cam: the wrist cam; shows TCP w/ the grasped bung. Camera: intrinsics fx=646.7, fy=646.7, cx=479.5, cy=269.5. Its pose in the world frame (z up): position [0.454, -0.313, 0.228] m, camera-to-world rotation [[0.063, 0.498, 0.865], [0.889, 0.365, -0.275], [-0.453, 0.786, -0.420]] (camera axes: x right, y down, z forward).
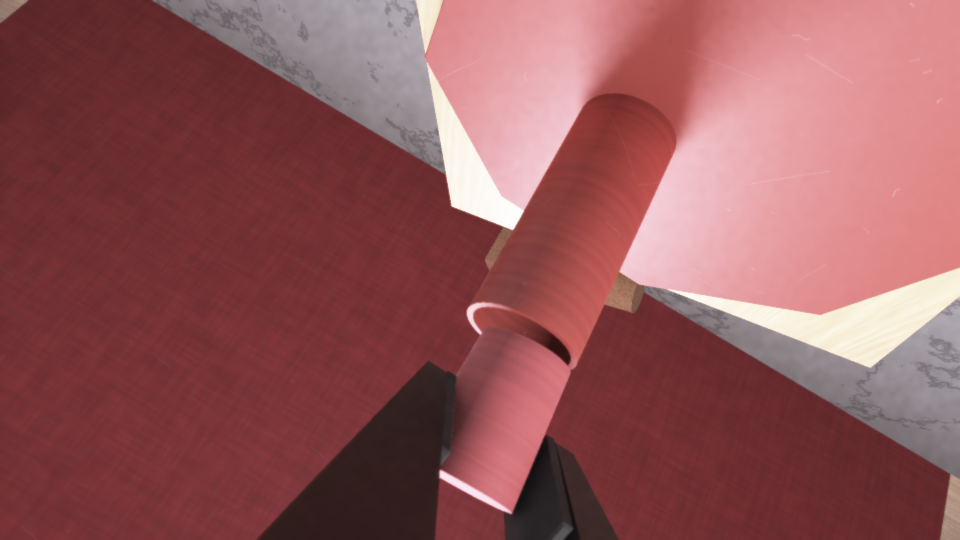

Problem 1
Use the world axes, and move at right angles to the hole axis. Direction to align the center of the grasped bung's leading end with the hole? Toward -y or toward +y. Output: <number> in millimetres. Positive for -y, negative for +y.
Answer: 1.7

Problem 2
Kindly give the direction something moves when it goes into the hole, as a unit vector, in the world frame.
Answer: [0.00, 0.00, -1.00]
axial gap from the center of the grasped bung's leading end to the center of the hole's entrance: 1.0 mm

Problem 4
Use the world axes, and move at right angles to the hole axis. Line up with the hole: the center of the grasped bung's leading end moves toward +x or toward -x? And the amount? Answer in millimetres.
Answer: -x, 4.0 mm

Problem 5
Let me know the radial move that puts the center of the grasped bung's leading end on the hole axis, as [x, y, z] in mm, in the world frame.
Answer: [-4.0, -1.7, 0.0]
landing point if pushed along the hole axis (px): [527, 348]
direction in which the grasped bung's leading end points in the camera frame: [0.46, -0.82, 0.35]
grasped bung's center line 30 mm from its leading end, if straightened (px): [462, 479]
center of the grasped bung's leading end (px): [525, 352]

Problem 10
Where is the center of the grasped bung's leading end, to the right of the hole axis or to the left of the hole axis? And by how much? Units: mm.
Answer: right, 2.4 mm

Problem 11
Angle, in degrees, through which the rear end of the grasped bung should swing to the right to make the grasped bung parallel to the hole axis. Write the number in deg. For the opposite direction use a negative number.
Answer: 0

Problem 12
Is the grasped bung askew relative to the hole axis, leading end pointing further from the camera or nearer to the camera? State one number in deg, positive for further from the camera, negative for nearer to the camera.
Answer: -5
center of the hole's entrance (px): [520, 338]

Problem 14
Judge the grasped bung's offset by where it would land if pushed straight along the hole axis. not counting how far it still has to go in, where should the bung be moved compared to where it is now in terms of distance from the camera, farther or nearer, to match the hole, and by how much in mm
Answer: nearer, 3.6 mm

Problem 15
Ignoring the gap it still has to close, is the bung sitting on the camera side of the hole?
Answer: No
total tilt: 5°
